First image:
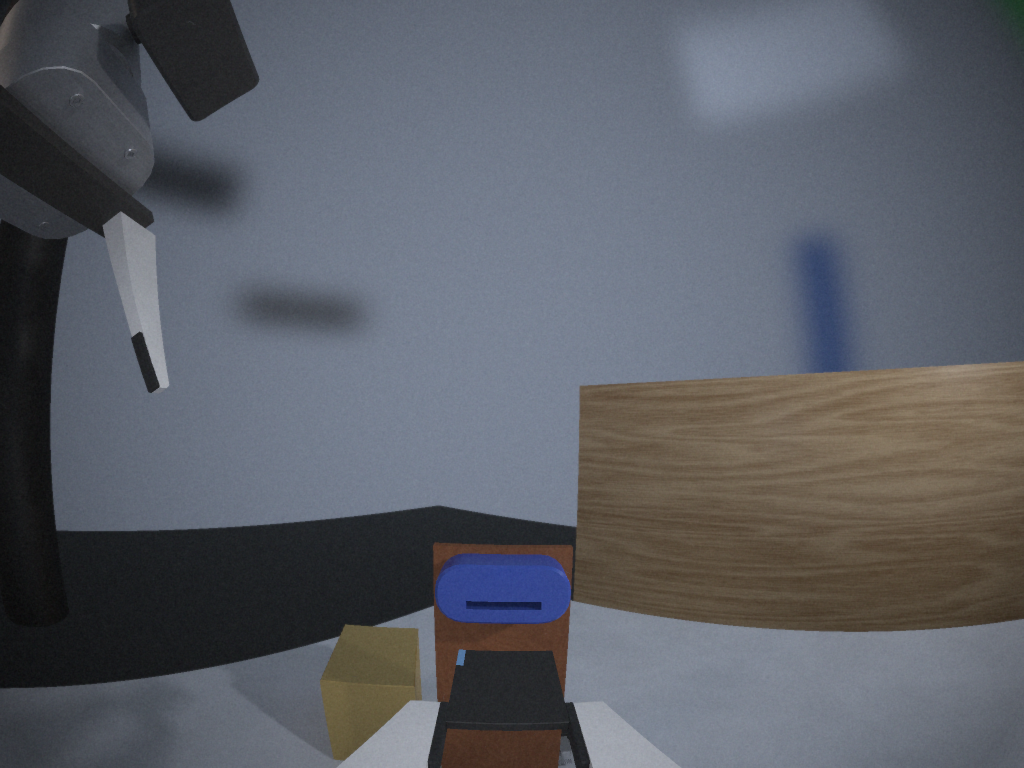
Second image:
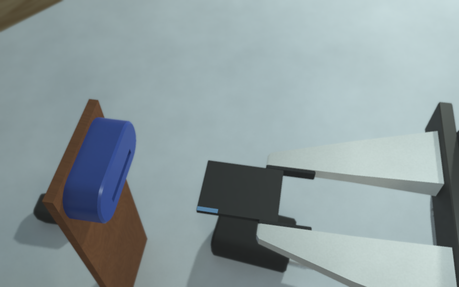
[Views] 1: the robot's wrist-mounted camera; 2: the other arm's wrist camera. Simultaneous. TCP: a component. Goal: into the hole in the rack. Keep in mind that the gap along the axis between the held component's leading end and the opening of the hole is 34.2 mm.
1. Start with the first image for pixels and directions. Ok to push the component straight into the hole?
Yes. It's lined up and straight, so slide it straight in.
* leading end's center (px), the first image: (505, 654)
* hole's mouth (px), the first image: (503, 606)
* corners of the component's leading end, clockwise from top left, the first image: (459, 649), (552, 650), (551, 656), (459, 655)
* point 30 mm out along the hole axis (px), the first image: (505, 647)
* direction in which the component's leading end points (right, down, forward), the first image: [-0.02, 0.10, 0.99]
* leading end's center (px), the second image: (202, 185)
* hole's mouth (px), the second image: (121, 174)
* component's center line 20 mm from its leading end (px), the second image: (250, 192)
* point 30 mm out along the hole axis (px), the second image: (192, 184)
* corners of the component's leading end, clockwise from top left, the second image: (207, 160), (208, 162), (196, 212), (196, 210)
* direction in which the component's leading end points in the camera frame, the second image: [-0.99, -0.13, 0.10]
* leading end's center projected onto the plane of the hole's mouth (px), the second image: (121, 174)
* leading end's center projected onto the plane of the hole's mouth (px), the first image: (504, 605)
